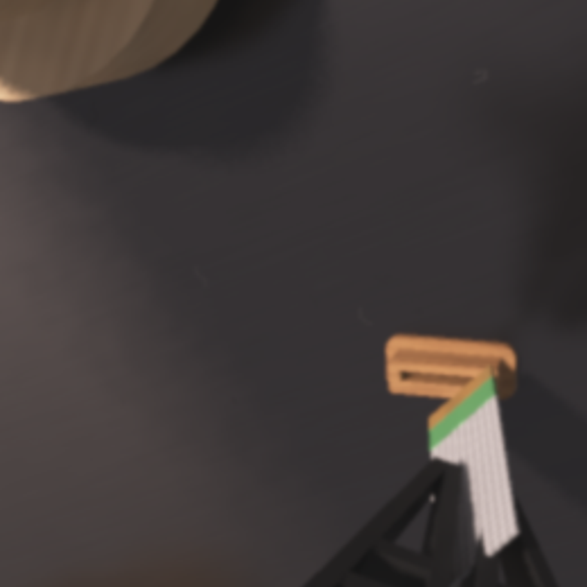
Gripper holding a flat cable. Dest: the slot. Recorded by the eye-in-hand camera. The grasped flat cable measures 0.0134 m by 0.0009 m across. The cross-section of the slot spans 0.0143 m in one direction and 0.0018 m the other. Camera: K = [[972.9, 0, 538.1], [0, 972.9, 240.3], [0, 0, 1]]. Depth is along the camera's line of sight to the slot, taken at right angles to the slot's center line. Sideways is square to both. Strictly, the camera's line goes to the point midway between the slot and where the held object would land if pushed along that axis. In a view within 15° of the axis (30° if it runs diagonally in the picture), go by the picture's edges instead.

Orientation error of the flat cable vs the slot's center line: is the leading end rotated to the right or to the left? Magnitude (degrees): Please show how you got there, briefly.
Leading end at [461, 393]
30 mm back along its center line: [470, 500]
If it were straight, that would be at [406, 492]
The difference has a component of 59.5 px to the right
At about 7.61 px/mm, that's 59.5 / 7.61 = 7.8 mm
Its tail end leans asin(7.8 / 30) = 15° that way, so its leading end points to the left
Answer: left, 15°
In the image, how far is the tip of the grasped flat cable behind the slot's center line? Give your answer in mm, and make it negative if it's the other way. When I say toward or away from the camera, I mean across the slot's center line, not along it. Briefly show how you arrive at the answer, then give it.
Leading end at [461, 393], slot at [442, 380]
Gap along the axis ≈ 4.1 mm
Pushed straight in, it lands at [467, 382]
Its miss has a component of 10.9 px toward the viewer
Scale that way ≈ 5.39 px/mm
Offset = 10.9 / 5.39 = 2.0 mm
Answer: -2.0
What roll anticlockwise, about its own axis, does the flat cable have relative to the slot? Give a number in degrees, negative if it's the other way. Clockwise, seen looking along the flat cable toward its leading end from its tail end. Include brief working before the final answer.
Across its leading end, its midline runs from [431, 419] to [491, 366]
Matched to the slot, that would run from [419, 394] to [502, 391]
So it's rolled about 43° anticlockwise
Answer: 43
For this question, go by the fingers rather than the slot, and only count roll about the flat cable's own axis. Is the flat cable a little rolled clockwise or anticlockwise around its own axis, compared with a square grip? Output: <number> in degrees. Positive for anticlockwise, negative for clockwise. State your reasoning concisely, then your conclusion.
Across its leading end, its midline runs from [431, 419] to [491, 366]
Square in the fingers, that would run from [445, 427] to [477, 357]
So it's rolled about 24° clockwise
Answer: -24
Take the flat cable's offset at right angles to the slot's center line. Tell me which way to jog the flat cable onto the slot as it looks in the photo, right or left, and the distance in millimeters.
Left, 3.6 millimeters
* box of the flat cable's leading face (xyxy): [429, 364, 493, 421]
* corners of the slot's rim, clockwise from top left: [400, 371], [485, 379], [485, 389], [400, 382]
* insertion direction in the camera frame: [0.16, -0.29, 0.94]
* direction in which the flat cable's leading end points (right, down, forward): [-0.11, -0.32, 0.94]
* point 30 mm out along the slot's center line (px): [385, 473]
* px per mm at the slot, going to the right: 6.1
